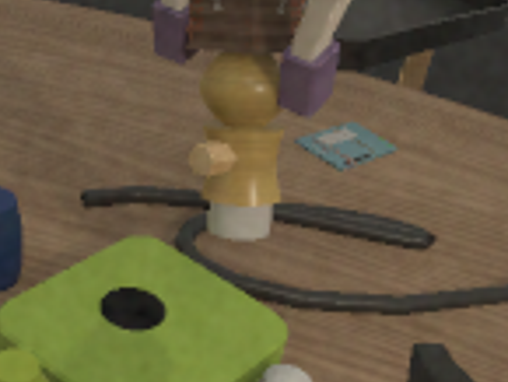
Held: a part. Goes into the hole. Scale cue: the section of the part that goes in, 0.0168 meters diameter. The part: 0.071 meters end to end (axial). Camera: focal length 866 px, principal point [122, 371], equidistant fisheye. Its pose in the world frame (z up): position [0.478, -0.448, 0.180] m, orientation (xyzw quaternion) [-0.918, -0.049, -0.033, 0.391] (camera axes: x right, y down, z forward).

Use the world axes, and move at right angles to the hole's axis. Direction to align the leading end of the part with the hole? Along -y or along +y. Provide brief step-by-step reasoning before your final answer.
Move right ≈ -25.3 mm, along [0.99, -0.10, 0.00]
Move to the far side ≈ -9.7 mm, along [0.10, 0.99, 0.00]
y: -25.3 × -0.1 + -9.7 × 0.99 = -7.1 mm
Answer: -y
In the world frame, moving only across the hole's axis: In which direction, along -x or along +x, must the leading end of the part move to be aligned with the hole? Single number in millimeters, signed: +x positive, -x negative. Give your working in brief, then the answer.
Move right ≈ -25.3 mm, along [0.99, -0.10, 0.00]
Move to the far side ≈ -9.7 mm, along [0.10, 0.99, 0.00]
x: -25.3 × 0.99 + -9.7 × 0.1 = -26.0 mm
Answer: -26.0
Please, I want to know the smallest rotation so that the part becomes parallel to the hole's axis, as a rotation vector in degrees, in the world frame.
[18, 7, 0]
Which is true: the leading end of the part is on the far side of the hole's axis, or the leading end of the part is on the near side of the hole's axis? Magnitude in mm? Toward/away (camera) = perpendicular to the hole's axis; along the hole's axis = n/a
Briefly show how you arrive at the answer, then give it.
Tip at [239, 231], hole at [132, 308]
Gap along the axis ≈ 25.7 mm
Pushed straight in, it lands at [223, 303]
Its miss has a component of 21.2 px to the far side
Scale that way ≈ 2.19 px/mm
Offset = 21.2 / 2.19 = 9.7 mm
Answer: Far side, 9.7 mm
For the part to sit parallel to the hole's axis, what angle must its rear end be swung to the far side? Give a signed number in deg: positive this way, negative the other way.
-18
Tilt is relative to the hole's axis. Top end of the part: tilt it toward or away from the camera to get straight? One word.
toward
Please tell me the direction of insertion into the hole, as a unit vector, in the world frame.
[0.00, 0.00, -1.00]
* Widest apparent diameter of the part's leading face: 58 px
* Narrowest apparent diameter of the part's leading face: 16 px
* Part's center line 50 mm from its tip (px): [246, 48]
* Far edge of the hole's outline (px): [137, 288]
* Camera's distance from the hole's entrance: 24.5 cm
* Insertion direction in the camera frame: [-0.10, 0.72, 0.69]
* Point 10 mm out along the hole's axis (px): [136, 280]
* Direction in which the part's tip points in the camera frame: [0.00, 0.90, 0.43]
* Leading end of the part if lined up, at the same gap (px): [143, 234]
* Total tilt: 19°
